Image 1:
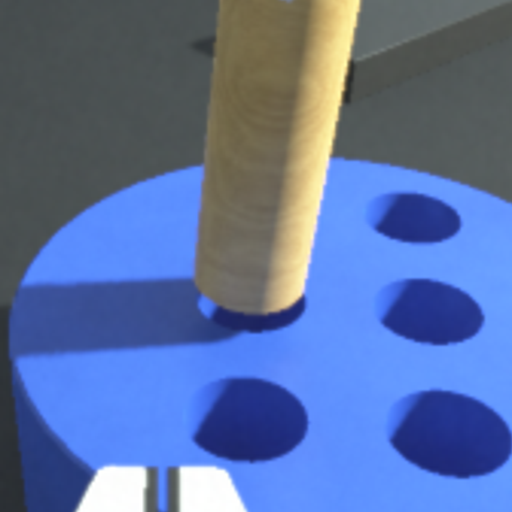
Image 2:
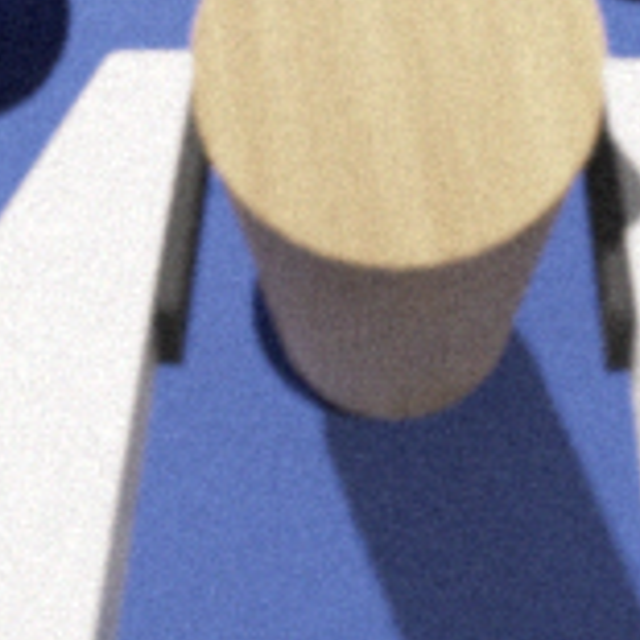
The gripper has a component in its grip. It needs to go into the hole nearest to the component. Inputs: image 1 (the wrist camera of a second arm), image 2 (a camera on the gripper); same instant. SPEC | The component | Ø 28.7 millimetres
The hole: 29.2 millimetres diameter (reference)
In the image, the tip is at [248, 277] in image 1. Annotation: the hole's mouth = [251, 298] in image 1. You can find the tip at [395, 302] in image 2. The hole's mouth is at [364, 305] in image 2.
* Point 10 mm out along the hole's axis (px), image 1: [254, 268]
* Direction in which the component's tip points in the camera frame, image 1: [-0.08, 0.74, 0.67]
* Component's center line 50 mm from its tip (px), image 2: [396, 223]
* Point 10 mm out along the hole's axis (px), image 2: [360, 297]
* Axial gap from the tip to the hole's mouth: 0.010 m
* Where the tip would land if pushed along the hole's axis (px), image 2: [397, 309]
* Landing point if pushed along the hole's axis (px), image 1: [246, 307]
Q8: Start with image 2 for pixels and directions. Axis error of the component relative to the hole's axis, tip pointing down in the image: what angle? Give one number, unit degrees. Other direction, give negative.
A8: 4
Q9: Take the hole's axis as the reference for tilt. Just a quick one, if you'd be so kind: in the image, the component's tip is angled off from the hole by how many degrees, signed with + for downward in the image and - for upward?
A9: +4°
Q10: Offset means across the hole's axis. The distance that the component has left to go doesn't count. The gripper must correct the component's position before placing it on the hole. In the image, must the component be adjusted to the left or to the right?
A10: To the left
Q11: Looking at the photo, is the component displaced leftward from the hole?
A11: No
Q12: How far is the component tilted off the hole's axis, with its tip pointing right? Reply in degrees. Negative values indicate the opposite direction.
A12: -2
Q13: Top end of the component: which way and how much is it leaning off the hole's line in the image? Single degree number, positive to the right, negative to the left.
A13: 2°
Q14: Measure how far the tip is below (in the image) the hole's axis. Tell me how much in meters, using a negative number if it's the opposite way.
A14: 0.001
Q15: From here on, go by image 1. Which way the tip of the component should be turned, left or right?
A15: It should be turned to the right.
